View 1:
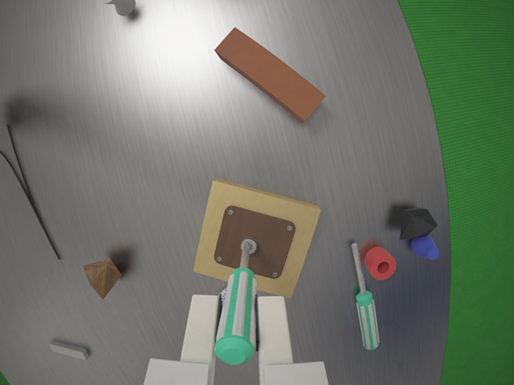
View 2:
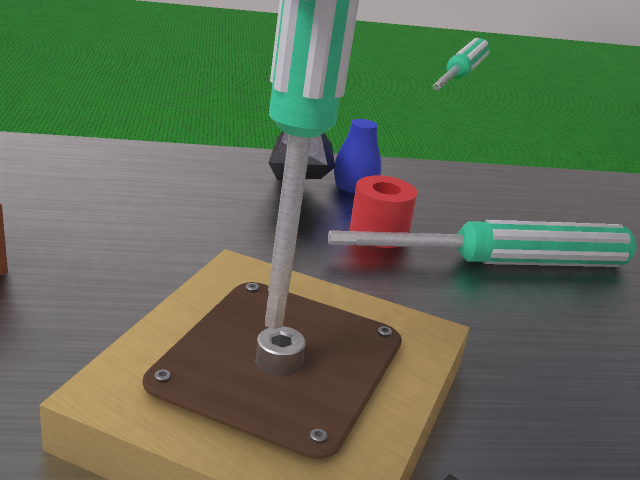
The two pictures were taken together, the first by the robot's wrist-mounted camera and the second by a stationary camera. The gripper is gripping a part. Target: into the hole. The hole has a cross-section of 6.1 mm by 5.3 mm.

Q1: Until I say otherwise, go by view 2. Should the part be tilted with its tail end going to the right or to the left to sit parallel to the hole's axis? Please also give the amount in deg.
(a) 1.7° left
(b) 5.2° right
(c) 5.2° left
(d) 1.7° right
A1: a
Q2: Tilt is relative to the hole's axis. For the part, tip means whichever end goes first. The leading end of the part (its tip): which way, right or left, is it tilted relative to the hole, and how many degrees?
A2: Left, 1.7°
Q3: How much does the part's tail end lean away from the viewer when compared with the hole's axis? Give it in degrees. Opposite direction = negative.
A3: +4.1
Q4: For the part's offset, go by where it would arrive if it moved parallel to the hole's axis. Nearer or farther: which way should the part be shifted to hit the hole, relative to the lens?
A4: Farther
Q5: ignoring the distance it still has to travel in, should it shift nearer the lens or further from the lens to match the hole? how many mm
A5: further from the lens, 0.9 mm
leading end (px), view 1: (246, 246)
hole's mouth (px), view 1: (248, 247)
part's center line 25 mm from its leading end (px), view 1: (244, 259)
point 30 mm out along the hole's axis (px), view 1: (243, 261)
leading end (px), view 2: (273, 324)
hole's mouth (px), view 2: (281, 339)
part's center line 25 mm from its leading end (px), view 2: (285, 237)
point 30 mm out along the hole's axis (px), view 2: (292, 239)
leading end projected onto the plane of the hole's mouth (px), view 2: (272, 340)
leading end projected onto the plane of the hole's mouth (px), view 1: (247, 244)
